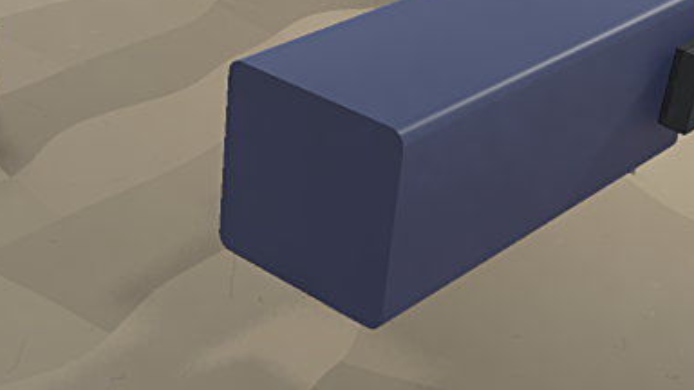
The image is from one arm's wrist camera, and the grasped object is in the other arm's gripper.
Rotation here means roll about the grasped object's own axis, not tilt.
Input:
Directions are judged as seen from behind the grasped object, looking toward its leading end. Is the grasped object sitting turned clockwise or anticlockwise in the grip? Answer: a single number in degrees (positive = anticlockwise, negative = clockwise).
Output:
-2.2
